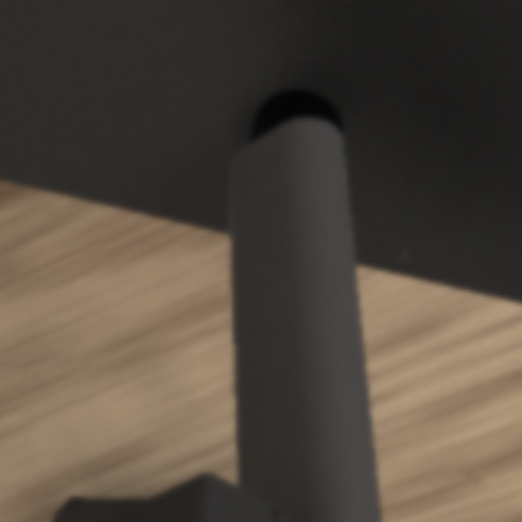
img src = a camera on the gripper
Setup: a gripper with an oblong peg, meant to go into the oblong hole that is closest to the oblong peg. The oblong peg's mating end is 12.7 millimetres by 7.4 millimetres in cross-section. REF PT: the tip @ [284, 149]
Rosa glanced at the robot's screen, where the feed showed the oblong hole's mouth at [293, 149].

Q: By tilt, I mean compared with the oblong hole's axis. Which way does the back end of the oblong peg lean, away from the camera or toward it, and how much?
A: Away from the camera, 17 degrees.

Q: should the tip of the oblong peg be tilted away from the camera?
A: yes

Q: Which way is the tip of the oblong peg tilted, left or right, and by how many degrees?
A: Left, 12 degrees

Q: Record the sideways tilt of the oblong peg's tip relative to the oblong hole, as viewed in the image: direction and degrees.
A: Left, 12°

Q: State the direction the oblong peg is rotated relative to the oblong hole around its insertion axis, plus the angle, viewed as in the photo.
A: clockwise, 39°

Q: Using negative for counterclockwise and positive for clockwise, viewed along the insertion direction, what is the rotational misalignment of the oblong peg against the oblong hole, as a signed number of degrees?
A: +39°

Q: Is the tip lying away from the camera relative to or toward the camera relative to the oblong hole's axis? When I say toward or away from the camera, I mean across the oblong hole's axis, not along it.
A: toward

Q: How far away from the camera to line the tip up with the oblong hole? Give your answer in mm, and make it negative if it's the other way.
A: 1.8
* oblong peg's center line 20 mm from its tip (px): [295, 319]
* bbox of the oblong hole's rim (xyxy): [244, 88, 343, 207]
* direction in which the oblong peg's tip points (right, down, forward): [-0.01, -0.68, 0.73]
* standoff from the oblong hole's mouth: 3.2 mm
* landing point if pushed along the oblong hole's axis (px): [287, 132]
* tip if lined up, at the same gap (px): [289, 166]
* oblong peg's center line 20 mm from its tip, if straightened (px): [259, 269]
